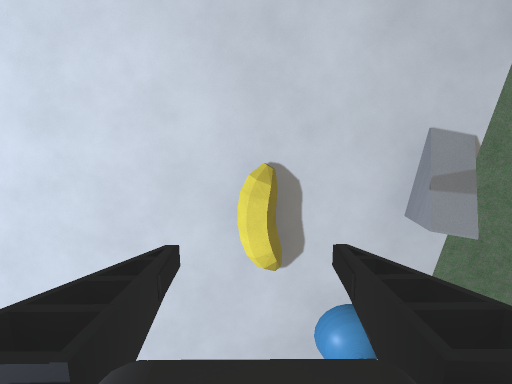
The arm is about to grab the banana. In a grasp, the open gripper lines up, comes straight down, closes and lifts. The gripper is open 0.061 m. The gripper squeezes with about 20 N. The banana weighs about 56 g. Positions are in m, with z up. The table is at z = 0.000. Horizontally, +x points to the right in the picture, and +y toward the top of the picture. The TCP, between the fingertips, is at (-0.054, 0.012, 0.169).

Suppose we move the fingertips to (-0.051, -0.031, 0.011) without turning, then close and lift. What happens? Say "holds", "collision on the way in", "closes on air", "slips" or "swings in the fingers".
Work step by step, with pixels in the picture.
Open fingertips: (225, 230) and (291, 229)
Their height above the table: 0.011 m
Way in: clear.
The fingers overlap it by 0.019 m from their tips.
Width at the pads: 0.035 m
Once gripped, the pads press on it about 10° from head-on.
Weight: about 56 g
Center of mass: (260, 222), 0.010 m horizontally from the middle of where it's gripped
The pads can hold that.
Answer: holds

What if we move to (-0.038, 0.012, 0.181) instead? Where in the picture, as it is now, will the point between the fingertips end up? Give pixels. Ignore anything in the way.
(298, 269)

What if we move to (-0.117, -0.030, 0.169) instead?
(109, 348)

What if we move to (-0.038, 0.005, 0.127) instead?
(285, 236)

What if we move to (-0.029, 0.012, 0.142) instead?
(307, 232)

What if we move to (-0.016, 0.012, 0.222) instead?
(417, 348)

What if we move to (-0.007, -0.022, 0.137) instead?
(345, 292)

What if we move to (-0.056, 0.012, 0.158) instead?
(250, 245)
